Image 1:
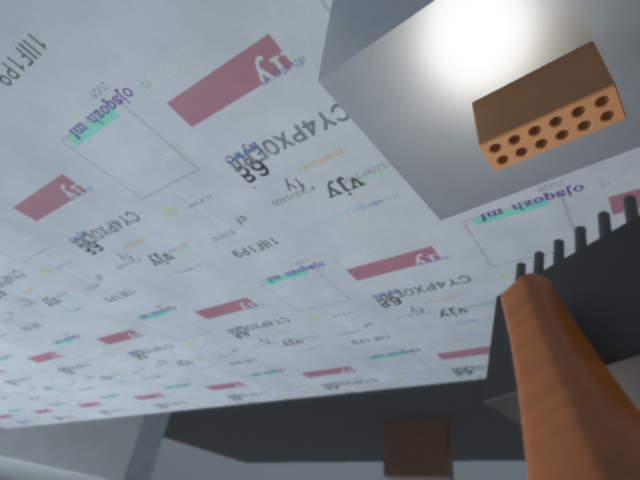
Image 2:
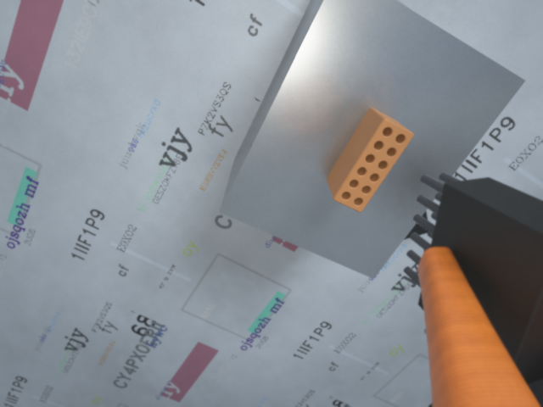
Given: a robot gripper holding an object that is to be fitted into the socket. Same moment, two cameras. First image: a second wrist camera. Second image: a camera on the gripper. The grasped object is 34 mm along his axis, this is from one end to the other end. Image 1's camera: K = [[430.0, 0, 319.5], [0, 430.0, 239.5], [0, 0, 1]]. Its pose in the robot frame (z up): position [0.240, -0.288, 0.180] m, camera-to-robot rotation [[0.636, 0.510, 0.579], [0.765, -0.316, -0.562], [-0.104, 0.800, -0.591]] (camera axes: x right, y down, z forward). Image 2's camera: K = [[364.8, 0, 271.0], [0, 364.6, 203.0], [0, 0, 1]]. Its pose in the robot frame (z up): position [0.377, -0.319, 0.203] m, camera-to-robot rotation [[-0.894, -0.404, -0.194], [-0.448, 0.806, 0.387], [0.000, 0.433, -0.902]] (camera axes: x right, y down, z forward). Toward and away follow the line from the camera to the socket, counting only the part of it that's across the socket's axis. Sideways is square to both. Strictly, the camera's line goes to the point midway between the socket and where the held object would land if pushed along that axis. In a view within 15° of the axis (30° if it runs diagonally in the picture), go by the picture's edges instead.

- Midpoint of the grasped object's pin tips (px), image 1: (579, 242)
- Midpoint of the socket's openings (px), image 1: (549, 133)
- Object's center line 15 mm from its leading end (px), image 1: (581, 300)
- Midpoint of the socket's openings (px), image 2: (372, 168)
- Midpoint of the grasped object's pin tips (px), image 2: (423, 225)
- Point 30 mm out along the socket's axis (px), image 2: (400, 208)
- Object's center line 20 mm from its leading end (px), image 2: (488, 271)
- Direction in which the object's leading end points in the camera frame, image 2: [-0.28, -0.41, 0.87]
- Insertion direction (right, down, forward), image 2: [0.00, -0.43, 0.90]
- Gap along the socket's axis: 37.1 mm
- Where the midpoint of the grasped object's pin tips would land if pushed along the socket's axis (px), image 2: (382, 172)
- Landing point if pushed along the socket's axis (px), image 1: (542, 124)

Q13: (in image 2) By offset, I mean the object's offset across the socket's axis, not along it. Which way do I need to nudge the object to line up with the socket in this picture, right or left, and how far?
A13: Left, 3.6 mm

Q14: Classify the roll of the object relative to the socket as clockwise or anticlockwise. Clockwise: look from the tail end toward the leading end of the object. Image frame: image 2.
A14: Anticlockwise

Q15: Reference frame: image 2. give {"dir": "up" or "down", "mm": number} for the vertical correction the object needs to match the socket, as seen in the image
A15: {"dir": "up", "mm": 1.3}

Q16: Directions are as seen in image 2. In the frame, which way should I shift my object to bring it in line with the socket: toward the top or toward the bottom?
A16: top

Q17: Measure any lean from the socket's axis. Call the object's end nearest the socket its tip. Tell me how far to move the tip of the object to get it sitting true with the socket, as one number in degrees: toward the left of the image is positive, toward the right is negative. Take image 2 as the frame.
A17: -16°

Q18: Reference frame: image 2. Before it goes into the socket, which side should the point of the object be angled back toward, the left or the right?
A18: It should be angled back toward the right.
